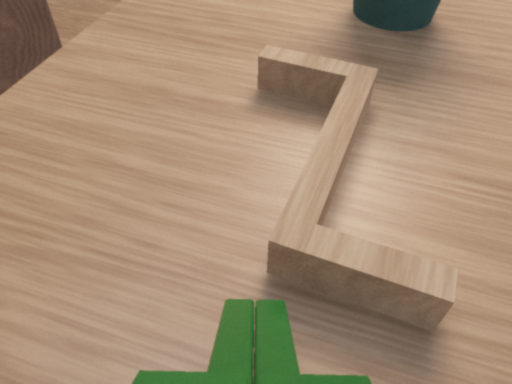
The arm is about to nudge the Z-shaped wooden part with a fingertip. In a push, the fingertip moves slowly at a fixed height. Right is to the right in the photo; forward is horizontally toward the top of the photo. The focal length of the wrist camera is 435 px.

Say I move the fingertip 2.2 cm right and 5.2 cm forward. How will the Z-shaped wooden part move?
It slides along with almost no turn.

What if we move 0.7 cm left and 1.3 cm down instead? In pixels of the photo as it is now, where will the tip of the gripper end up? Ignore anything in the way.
(235, 346)
